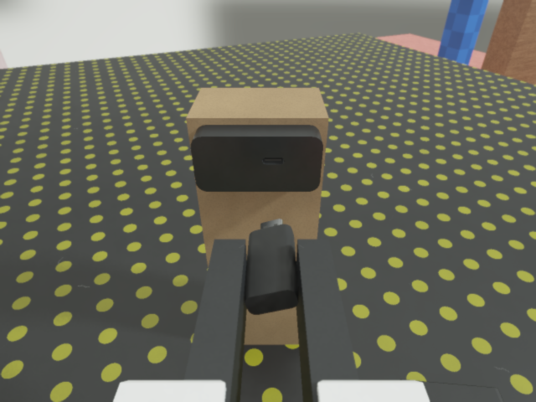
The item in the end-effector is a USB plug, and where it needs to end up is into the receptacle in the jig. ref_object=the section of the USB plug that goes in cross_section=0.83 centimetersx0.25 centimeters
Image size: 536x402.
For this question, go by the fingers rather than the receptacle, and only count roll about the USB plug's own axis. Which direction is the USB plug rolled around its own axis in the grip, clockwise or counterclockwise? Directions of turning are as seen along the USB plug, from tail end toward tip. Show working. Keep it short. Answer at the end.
Across its tip, its midline runs from (260, 225) to (282, 220)
Square in the fingers, that would run from (259, 223) to (283, 223)
So it's rolled about 16° counterclockwise
=> counterclockwise

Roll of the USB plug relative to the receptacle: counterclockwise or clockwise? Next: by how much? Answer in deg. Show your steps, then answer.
Across its tip, its midline runs from (260, 225) to (282, 220)
Matched to the receptacle, that would run from (259, 223) to (283, 223)
So it's rolled about 16° counterclockwise
=> counterclockwise, 16°

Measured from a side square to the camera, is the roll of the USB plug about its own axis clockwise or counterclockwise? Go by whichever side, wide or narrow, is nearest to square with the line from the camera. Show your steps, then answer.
Across its tip, its midline runs from (260, 225) to (282, 220)
Square to the camera, that would run from (259, 223) to (283, 223)
So it's rolled about 16° counterclockwise
=> counterclockwise

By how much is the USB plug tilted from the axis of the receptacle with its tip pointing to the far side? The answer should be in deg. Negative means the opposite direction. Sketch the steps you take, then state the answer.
Tip at (271, 223)
30 mm back along its center line: (271, 286)
If it were straight, that would be at (271, 289)
The difference has a component of 3.6 px to the near side
At about 2.37 px/mm, that's 3.6 / 2.37 = 1.5 mm
Its tail end leans asin(1.5 / 30) = 3° that way, so its tip points to the far side
=> 3

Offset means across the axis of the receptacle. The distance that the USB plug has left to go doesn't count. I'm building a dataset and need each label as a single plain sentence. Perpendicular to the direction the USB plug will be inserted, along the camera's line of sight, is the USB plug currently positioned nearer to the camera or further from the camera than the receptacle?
It is positioned further from the camera.

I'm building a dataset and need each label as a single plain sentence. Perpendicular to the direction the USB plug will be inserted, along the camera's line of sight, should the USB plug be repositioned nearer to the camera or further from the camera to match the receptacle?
It should be repositioned nearer to the camera.

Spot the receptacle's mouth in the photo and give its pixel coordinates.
(273, 161)

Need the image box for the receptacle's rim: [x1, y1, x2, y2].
[262, 157, 284, 164]

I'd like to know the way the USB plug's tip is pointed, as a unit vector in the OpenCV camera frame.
[0.00, -0.54, 0.84]

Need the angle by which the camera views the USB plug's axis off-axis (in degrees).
36°

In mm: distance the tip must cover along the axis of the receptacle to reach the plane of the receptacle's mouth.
27.4 mm

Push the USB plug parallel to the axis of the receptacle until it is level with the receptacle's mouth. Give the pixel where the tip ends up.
(271, 181)

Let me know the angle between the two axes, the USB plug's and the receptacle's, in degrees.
3°
